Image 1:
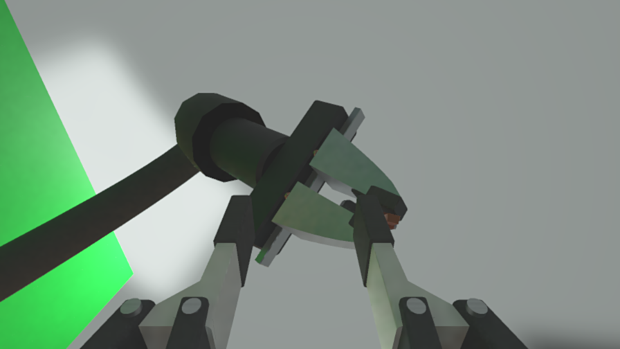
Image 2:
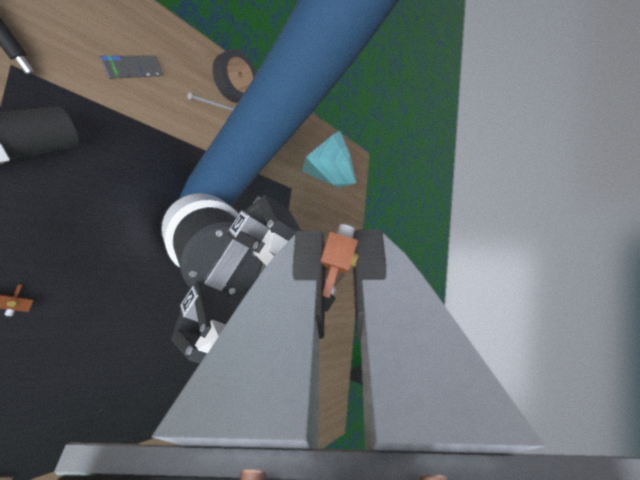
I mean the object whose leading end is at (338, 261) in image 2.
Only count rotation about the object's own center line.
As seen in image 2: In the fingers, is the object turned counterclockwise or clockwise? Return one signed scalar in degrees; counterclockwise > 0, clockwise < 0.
-18

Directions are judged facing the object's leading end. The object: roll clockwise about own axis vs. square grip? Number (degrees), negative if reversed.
-18

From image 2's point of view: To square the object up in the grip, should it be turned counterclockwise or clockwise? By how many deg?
18 deg counterclockwise

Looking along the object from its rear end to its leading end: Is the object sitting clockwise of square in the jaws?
yes

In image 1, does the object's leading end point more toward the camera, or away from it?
toward
